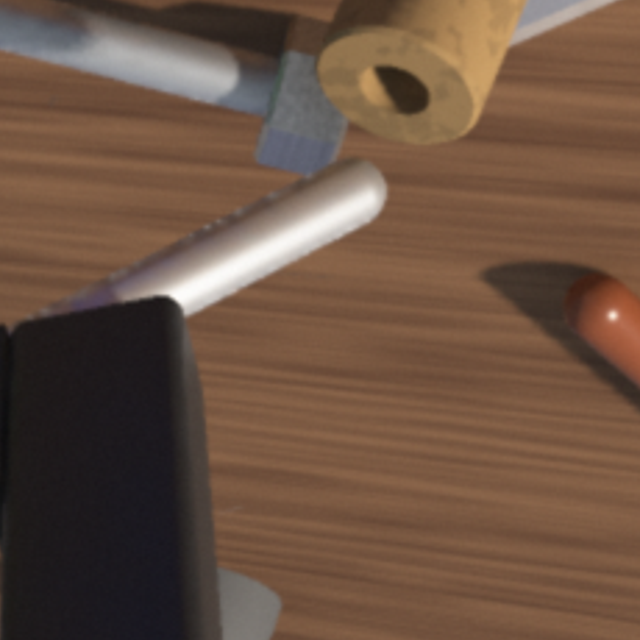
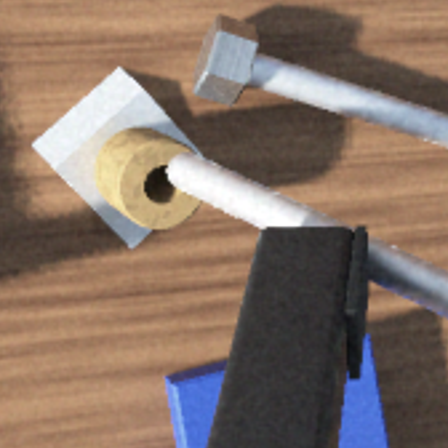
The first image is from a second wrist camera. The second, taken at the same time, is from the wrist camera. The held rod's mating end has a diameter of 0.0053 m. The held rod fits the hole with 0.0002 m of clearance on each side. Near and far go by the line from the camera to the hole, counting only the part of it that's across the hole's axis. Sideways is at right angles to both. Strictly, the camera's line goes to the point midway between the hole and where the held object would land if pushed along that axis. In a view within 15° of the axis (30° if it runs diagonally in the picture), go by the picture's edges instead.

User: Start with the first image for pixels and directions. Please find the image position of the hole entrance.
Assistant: [395, 90]
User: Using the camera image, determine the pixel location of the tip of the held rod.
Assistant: [377, 178]
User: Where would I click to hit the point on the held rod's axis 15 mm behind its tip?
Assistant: [221, 258]
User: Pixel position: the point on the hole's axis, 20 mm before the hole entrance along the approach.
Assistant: [303, 297]
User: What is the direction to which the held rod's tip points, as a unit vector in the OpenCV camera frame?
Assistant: [0.83, -0.43, 0.36]
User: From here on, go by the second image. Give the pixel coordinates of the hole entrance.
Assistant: [163, 184]
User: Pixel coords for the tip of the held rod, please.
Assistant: [173, 164]
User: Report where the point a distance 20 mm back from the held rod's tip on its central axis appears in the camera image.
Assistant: [282, 216]
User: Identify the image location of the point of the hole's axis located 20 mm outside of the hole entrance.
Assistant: [205, 210]
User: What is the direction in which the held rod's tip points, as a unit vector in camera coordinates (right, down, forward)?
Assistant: [-0.82, -0.30, 0.48]
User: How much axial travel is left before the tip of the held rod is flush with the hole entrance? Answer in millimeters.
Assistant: 6 mm
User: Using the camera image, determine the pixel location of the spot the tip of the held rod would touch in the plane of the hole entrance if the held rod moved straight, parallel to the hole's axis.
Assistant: [161, 158]
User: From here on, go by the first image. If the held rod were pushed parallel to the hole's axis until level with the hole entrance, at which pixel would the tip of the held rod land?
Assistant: [401, 123]
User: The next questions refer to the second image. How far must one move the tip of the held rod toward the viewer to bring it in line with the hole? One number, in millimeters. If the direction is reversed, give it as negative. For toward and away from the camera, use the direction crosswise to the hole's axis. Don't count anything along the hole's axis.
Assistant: -2
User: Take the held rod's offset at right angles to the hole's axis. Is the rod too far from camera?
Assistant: No
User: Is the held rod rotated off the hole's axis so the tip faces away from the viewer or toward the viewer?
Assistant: toward
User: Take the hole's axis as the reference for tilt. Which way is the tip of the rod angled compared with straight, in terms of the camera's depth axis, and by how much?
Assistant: Toward the camera, 33°
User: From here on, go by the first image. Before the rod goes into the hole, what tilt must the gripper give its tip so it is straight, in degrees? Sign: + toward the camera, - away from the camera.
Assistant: +5°
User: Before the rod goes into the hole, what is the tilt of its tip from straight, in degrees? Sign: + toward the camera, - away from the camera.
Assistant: -5°
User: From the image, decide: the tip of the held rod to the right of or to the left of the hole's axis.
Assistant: right
